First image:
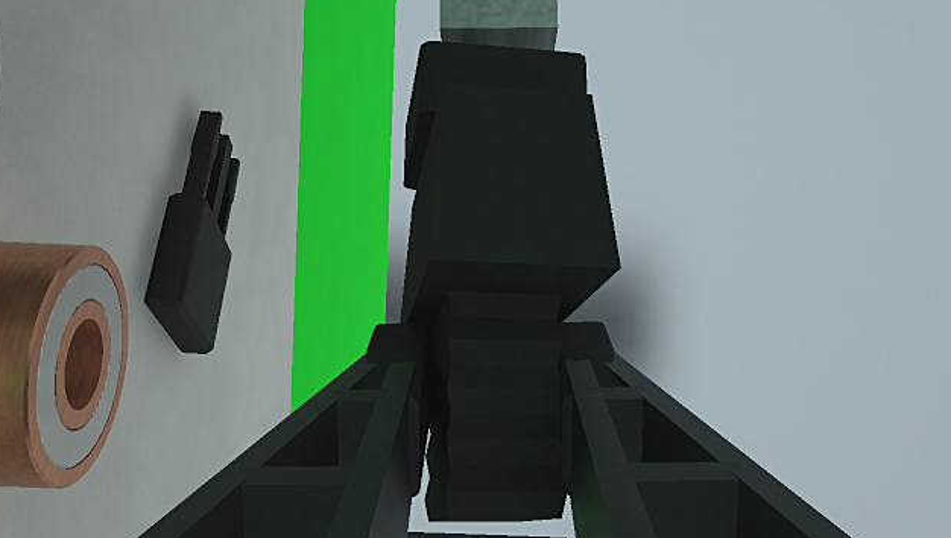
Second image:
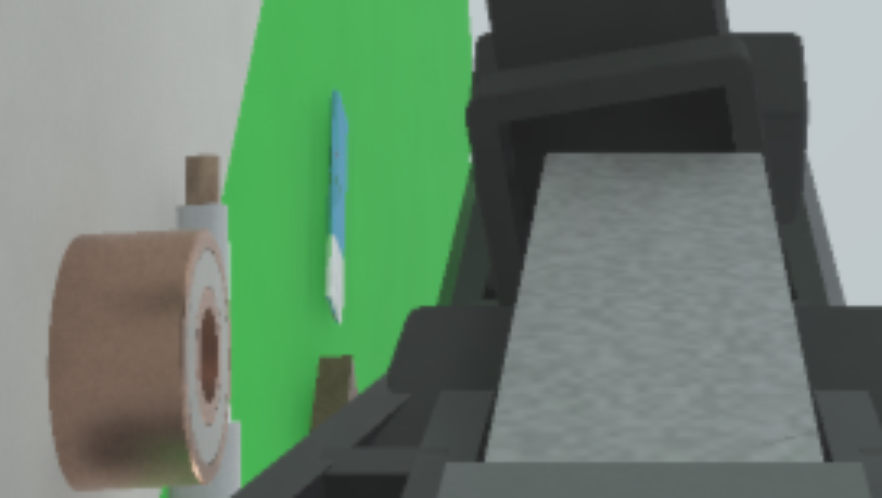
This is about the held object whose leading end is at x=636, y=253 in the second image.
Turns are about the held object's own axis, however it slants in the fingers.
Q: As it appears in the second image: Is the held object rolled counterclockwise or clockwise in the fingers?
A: Counterclockwise
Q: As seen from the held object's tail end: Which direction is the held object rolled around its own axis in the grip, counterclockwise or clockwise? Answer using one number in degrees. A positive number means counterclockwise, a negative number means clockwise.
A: -9
